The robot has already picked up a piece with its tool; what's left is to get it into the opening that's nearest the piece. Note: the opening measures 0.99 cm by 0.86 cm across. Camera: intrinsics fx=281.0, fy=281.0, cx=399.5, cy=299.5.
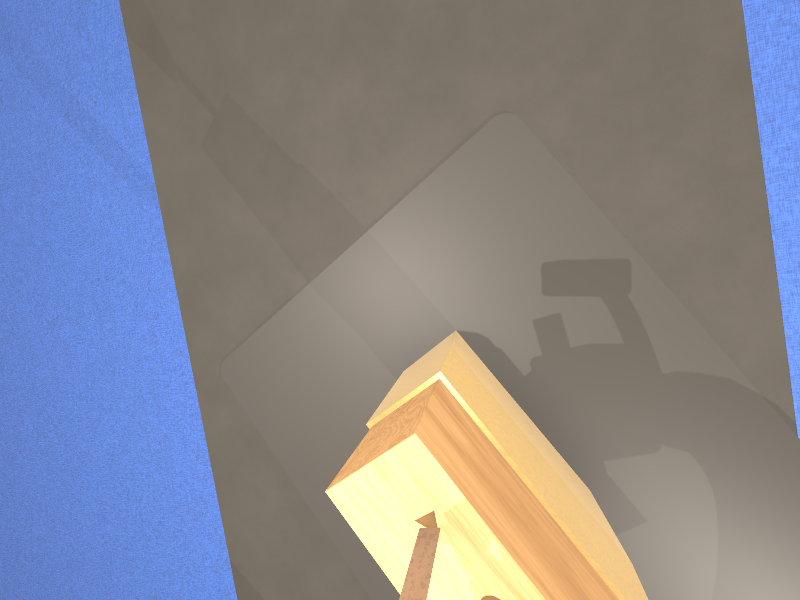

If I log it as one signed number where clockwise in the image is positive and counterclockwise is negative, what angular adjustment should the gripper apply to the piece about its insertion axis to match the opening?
-24°
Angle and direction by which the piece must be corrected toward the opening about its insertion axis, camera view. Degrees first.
24° counterclockwise
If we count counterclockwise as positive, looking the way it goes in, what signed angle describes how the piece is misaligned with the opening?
-24°
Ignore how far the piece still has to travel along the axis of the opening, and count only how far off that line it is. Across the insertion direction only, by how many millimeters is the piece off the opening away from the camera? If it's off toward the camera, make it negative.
+2 mm
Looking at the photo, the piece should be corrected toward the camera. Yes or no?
Yes
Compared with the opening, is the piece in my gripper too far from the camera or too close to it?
It's too far from the camera.
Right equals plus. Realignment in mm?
-2 mm
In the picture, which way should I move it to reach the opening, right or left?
left
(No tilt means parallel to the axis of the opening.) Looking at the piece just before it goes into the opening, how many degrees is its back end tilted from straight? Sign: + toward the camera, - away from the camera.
+6°
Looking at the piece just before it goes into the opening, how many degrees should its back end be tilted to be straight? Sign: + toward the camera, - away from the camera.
-6°
